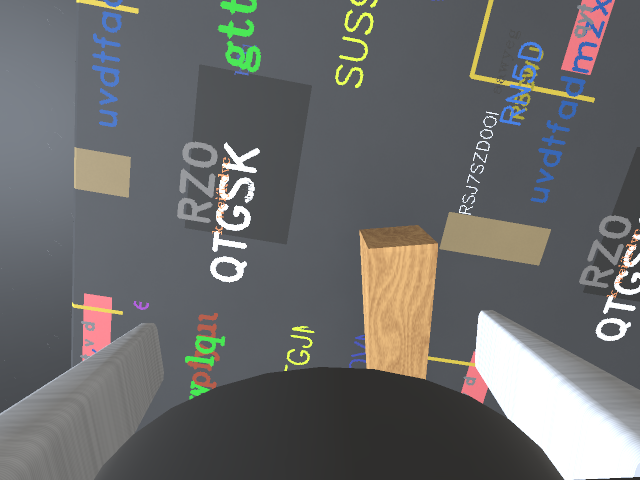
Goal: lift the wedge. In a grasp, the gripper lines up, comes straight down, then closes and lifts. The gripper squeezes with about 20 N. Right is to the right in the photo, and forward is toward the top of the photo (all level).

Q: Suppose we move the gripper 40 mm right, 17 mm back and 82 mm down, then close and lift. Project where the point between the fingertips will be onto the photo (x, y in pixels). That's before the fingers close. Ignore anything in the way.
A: (401, 285)

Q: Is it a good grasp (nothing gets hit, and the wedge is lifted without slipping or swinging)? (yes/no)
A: yes

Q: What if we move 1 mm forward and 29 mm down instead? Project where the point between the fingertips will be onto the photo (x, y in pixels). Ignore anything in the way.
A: (317, 294)

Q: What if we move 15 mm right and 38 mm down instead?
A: (360, 288)
